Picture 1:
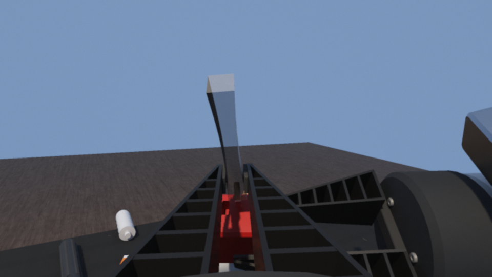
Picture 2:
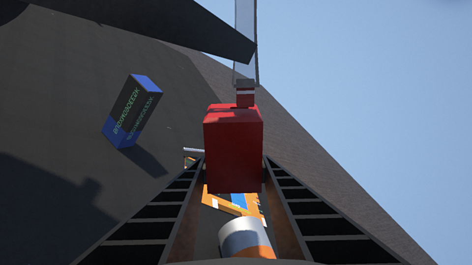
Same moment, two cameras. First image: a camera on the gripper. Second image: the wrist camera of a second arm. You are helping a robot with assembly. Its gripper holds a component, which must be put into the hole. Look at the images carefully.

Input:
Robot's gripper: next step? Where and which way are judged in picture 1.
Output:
Twist the component 5° clockwise, as seen from its rear end. Move the component 8 mm to the left and 1 mm nearer to the camera. Then guide it straight in.
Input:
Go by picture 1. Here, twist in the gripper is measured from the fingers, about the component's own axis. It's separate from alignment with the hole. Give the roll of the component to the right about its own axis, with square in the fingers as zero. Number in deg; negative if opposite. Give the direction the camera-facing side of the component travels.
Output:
0
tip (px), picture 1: [238, 201]
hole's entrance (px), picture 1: [225, 207]
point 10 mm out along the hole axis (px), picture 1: [223, 197]
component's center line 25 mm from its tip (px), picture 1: [234, 173]
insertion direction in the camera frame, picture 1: [0.07, 0.71, 0.70]
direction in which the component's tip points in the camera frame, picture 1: [0.07, 0.71, 0.70]
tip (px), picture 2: [245, 106]
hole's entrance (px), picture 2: [239, 107]
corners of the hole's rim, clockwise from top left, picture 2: [230, 106], [248, 106], [248, 108], [230, 108]
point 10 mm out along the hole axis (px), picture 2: [239, 87]
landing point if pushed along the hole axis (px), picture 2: [245, 111]
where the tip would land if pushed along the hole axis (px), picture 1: [239, 203]
